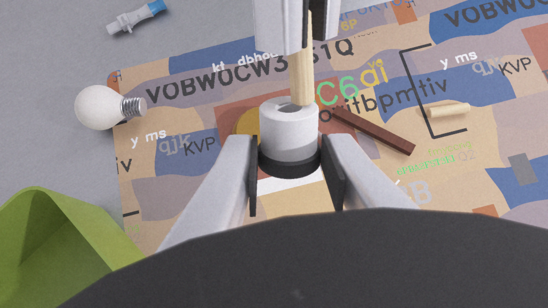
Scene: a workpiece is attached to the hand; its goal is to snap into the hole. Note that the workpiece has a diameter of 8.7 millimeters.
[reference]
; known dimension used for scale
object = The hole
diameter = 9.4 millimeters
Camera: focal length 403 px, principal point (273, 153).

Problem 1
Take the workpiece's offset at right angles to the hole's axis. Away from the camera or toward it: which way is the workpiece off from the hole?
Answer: away
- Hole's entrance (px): (288, 107)
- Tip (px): (302, 101)
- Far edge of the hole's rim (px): (288, 101)
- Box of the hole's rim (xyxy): [276, 101, 301, 112]
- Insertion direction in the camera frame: [0.02, 0.86, 0.51]
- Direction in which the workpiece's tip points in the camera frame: [0.10, 0.80, 0.59]
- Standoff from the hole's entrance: 1.1 mm
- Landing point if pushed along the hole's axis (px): (302, 104)
